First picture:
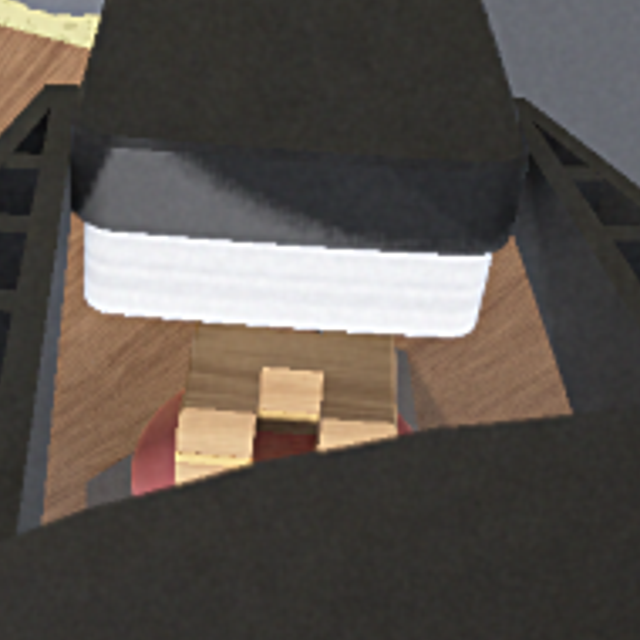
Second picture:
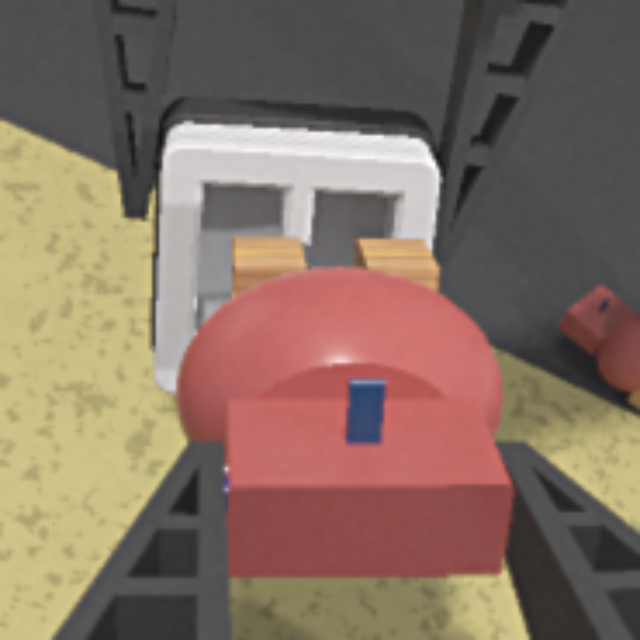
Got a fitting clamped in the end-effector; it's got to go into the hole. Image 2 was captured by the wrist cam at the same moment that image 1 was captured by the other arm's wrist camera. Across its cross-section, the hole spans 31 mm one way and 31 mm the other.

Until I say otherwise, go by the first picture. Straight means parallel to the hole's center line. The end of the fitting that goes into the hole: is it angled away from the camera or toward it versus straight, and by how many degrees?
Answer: Away from the camera, 3°
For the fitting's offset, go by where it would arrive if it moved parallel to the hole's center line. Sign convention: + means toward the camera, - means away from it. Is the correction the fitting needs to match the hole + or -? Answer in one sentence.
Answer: The correction is -.
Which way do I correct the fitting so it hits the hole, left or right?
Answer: left
